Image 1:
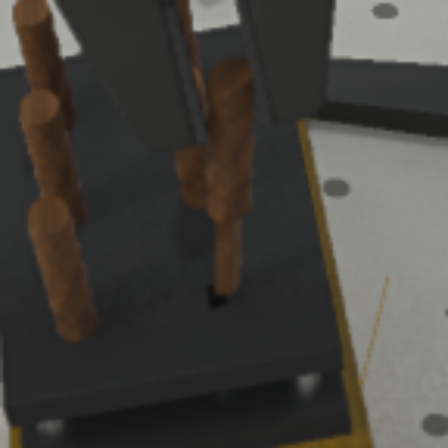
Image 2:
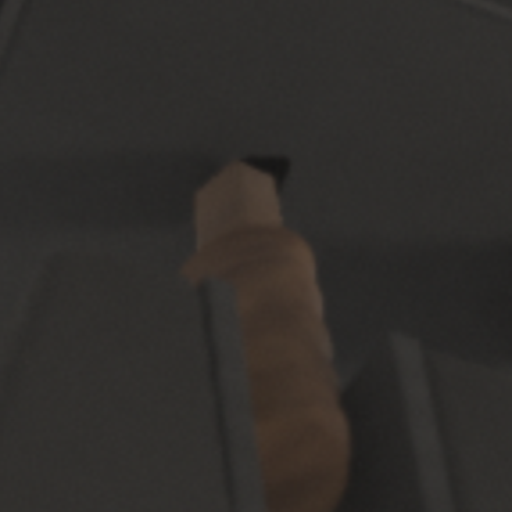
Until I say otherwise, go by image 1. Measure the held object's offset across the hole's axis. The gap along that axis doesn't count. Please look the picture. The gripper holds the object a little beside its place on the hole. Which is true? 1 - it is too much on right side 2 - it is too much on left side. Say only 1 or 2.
1

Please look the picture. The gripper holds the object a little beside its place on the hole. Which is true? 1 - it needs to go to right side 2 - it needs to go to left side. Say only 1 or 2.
2

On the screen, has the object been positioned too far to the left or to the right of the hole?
It has been positioned too far to the right.

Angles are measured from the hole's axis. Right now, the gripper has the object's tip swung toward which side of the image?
Left

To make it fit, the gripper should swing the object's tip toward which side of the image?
Right

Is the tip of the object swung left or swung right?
It's swung left.

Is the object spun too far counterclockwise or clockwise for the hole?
Clockwise

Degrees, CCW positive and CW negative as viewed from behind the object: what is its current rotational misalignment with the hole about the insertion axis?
-24.6°

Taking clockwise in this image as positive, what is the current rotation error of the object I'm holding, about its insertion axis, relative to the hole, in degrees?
+24.6°

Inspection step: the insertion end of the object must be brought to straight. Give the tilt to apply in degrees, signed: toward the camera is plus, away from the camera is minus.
-5.5°
